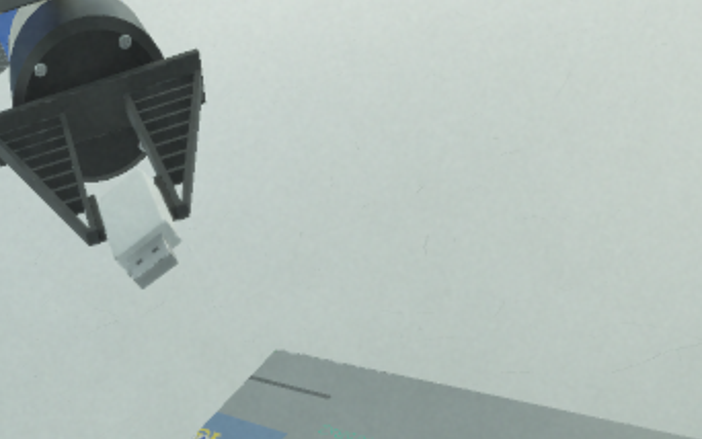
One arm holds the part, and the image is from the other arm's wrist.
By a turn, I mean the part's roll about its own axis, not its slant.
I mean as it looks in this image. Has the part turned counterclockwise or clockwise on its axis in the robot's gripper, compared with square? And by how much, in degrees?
25° counterclockwise
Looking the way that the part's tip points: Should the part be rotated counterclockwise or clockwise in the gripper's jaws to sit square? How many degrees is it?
25° counterclockwise
